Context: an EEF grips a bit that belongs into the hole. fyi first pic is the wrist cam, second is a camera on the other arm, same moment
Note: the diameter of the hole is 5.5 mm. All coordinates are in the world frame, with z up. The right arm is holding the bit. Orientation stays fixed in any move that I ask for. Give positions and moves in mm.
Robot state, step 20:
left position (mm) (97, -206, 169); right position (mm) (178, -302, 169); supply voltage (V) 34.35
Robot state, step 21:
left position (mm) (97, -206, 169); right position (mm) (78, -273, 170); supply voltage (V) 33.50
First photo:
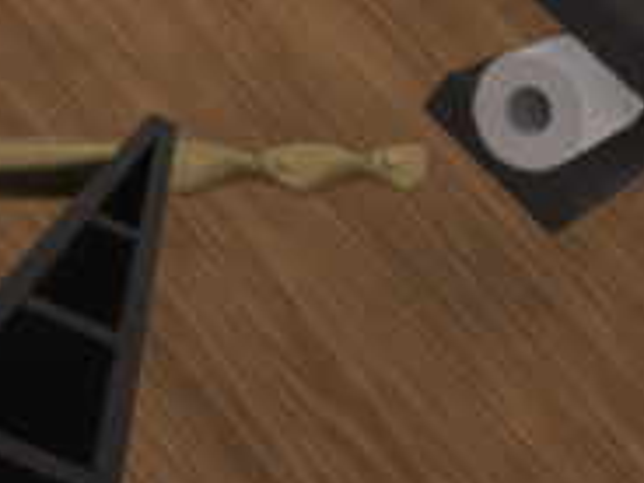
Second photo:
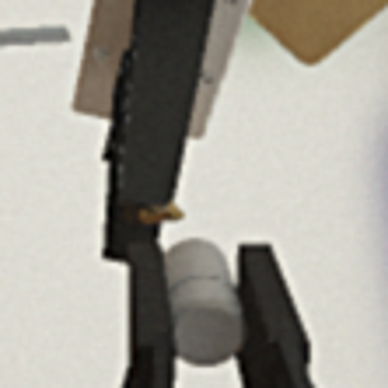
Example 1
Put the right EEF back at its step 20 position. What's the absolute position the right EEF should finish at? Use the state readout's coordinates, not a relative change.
(178, -302, 169)
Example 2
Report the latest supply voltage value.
33.50 V
